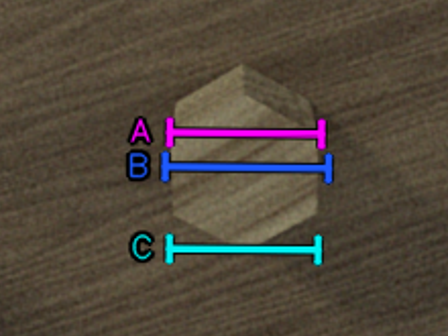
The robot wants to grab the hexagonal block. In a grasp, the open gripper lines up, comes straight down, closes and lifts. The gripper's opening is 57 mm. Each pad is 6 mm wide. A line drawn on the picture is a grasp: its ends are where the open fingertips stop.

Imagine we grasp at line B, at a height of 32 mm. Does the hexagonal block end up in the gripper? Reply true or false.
true
